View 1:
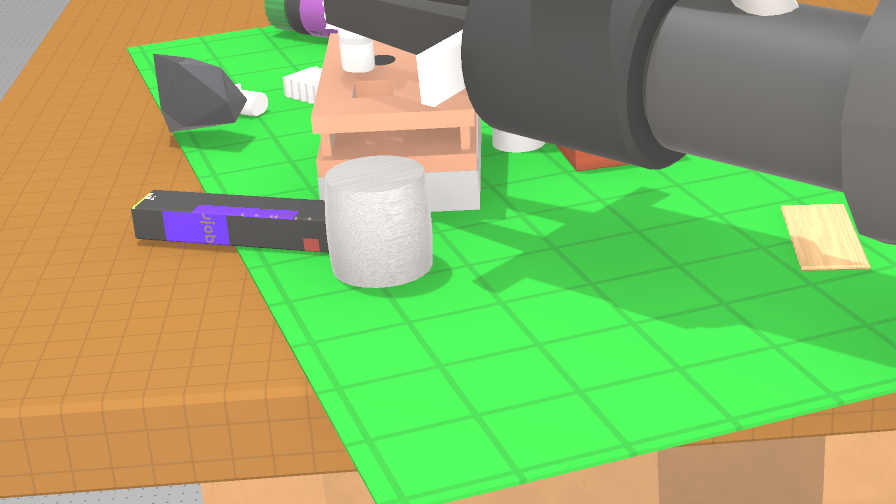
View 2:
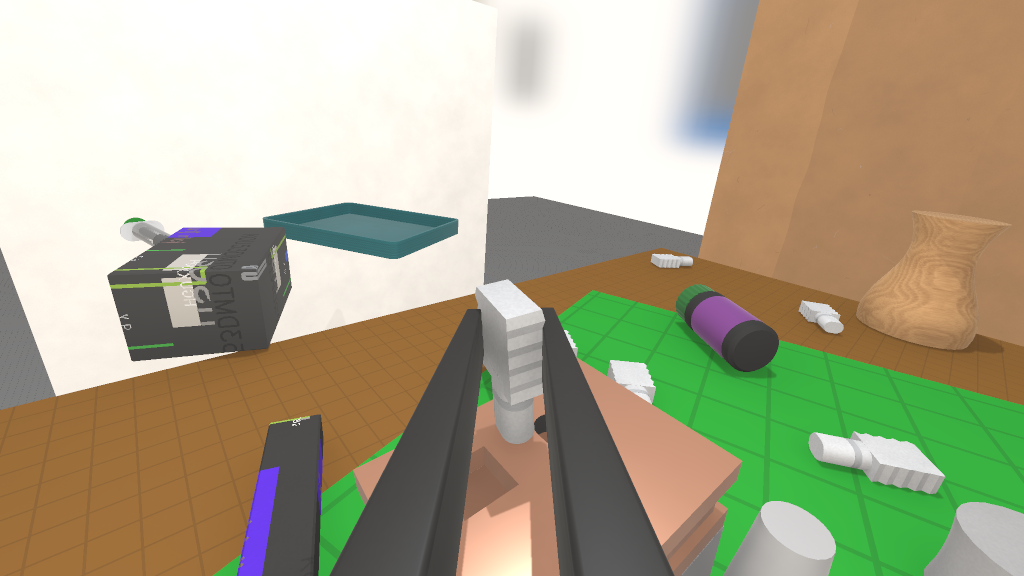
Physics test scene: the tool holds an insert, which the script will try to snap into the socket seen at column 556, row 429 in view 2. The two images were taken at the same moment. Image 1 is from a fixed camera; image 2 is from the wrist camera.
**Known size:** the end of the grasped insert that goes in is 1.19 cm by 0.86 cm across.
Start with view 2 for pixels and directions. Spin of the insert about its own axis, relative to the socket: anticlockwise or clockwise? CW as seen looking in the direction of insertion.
Clockwise
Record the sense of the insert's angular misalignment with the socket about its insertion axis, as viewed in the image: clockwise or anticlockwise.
clockwise
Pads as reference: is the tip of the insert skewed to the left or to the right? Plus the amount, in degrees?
1° right
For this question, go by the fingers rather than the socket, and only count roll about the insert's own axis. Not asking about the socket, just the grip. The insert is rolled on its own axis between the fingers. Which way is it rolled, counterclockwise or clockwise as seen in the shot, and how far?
Counterclockwise, 25°
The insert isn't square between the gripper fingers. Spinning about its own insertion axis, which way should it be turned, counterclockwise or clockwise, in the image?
clockwise
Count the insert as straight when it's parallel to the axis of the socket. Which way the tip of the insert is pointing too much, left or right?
It points too much to the right.
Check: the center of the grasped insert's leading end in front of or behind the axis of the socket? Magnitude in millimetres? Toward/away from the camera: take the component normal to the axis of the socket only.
1.1 mm in front
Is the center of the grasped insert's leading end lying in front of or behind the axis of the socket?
In front
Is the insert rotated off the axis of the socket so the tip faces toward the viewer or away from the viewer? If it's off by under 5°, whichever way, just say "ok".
ok
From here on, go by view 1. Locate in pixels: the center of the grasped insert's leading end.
(358, 67)
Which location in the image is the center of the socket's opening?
(378, 60)
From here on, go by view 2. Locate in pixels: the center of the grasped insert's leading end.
(514, 427)
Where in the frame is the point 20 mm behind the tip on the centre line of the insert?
(510, 363)
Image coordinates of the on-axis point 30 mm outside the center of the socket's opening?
(560, 328)
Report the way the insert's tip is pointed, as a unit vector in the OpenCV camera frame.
[0.04, 0.90, 0.43]
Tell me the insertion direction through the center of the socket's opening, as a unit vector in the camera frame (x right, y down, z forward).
[0.00, 0.92, 0.40]
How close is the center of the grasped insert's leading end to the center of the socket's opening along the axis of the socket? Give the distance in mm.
1.4 mm
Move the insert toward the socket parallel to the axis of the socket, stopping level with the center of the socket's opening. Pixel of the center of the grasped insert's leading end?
(514, 431)
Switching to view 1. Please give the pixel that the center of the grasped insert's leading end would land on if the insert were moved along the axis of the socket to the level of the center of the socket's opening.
(359, 70)
